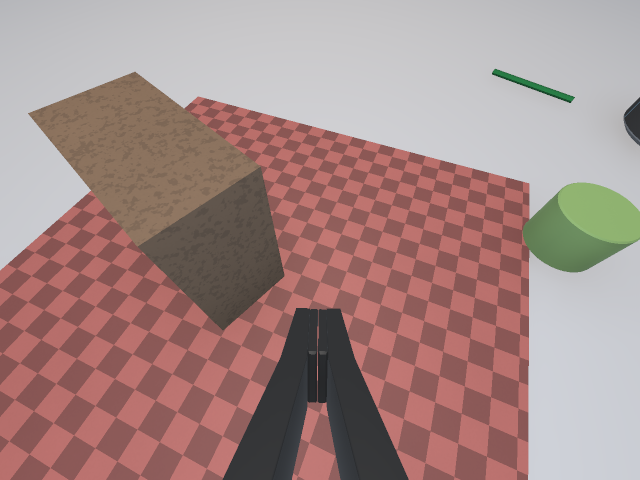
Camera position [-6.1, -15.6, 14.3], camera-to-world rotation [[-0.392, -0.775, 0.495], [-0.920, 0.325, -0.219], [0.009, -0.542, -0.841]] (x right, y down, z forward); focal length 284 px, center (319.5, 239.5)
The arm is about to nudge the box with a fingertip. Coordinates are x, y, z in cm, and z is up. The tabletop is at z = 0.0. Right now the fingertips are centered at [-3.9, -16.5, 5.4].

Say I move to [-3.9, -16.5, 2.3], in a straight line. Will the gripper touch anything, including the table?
No

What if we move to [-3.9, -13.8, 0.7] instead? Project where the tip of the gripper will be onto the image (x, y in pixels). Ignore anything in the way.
[259, 385]

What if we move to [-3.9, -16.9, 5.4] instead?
[327, 326]

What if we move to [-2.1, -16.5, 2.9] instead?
[300, 305]

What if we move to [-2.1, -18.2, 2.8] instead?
[337, 293]

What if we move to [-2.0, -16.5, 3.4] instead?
[299, 300]

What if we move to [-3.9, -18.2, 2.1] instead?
[353, 336]

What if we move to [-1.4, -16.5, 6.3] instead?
[285, 251]
